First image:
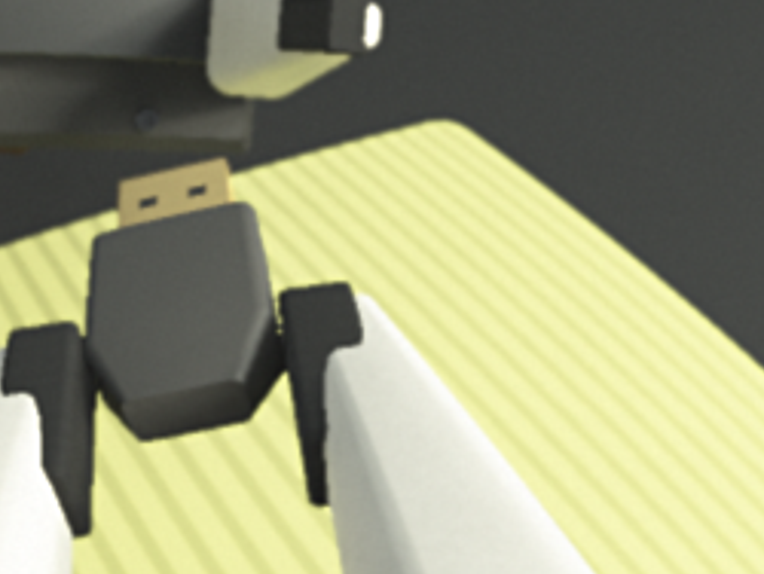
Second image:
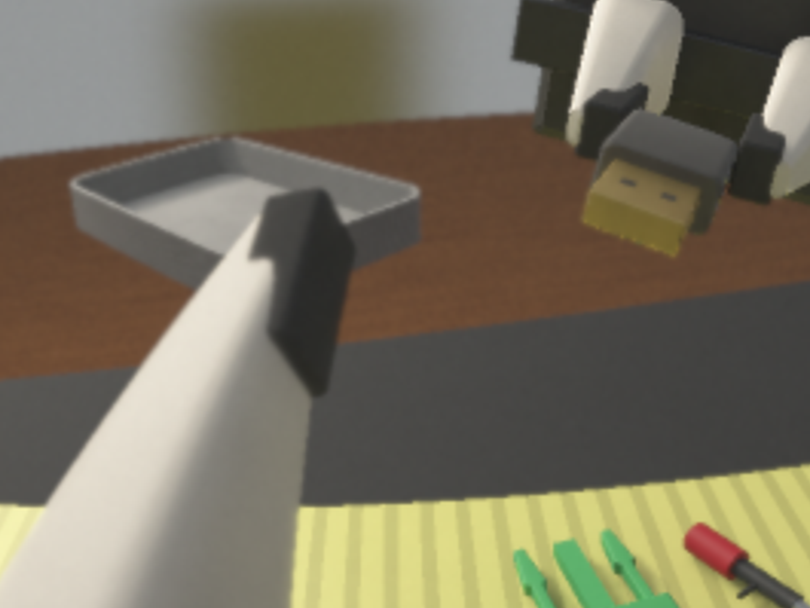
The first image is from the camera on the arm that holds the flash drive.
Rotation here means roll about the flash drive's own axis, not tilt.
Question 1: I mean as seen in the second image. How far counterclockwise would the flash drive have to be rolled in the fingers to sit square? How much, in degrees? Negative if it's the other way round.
5
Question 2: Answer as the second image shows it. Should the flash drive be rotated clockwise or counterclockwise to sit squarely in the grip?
counterclockwise
